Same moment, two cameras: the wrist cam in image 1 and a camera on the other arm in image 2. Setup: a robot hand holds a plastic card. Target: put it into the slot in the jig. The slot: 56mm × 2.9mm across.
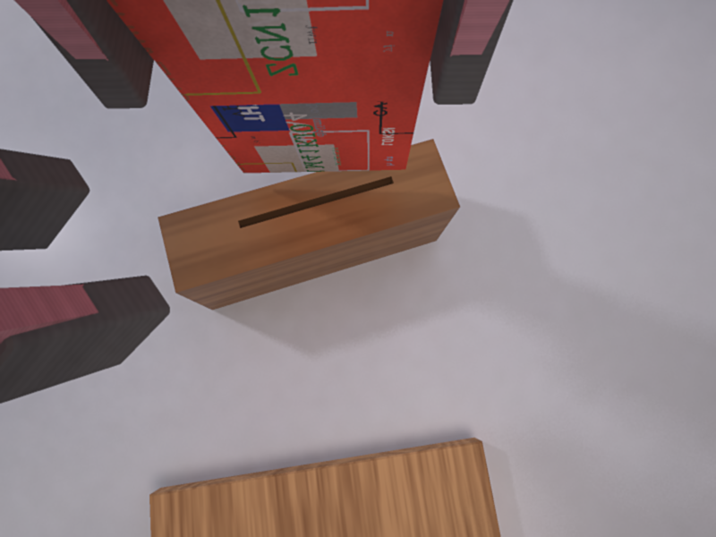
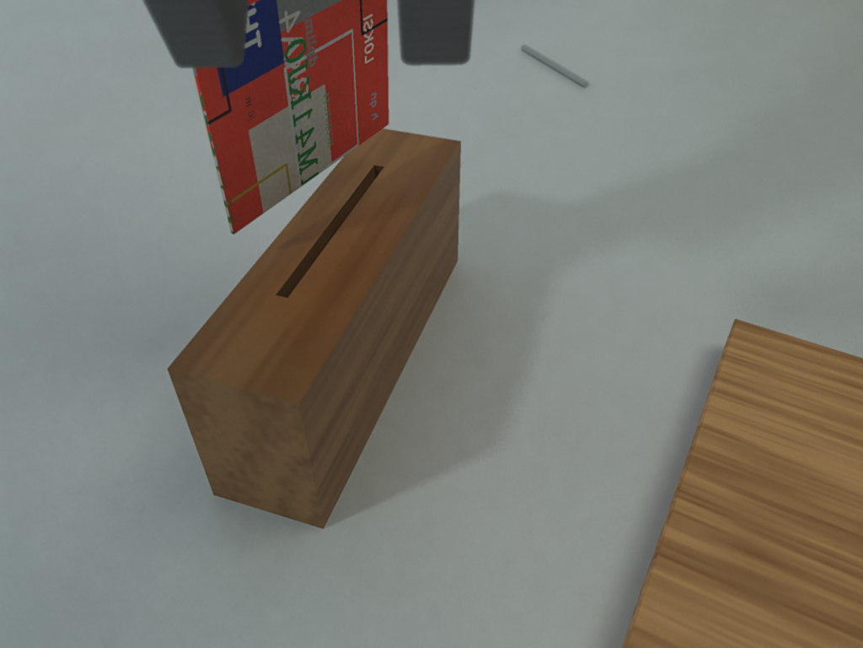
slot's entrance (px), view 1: [317, 201]
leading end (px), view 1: [324, 170]
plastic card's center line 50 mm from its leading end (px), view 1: [301, 89]
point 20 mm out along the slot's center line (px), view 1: [313, 177]
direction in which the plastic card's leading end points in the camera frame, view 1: [0.03, 0.15, 0.99]
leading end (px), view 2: [316, 174]
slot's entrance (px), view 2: [336, 223]
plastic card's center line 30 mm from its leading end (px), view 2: [304, 54]
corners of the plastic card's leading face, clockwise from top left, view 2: [235, 230], [382, 126], [385, 127], [238, 232]
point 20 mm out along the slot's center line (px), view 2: [327, 148]
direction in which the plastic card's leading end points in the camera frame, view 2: [-0.03, 0.66, 0.75]
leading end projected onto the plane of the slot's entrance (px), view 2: [321, 208]
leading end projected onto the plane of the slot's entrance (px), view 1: [325, 182]
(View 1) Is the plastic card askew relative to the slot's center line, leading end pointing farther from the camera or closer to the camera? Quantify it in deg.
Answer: farther, 4.5°
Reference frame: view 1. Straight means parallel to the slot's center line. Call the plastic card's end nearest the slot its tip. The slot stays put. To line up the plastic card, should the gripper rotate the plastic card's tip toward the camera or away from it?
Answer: Rotate the tip 4.5° toward the camera.
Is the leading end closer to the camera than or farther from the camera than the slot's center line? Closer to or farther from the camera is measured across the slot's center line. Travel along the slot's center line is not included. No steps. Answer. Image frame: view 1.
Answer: farther
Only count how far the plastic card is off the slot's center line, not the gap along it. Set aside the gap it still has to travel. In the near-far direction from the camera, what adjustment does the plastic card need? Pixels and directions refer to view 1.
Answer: Move it nearer the camera.
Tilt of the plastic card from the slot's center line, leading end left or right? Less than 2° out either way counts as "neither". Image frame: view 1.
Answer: right
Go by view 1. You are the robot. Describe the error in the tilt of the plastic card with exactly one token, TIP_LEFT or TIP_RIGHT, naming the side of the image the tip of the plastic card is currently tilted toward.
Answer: TIP_RIGHT
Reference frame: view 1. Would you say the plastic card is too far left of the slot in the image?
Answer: No
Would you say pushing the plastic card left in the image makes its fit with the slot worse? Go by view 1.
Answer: No
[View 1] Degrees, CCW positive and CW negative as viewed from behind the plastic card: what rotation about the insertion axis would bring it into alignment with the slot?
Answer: 17.2°
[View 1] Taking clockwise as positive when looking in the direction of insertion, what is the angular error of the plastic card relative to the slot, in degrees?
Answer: 17.2°
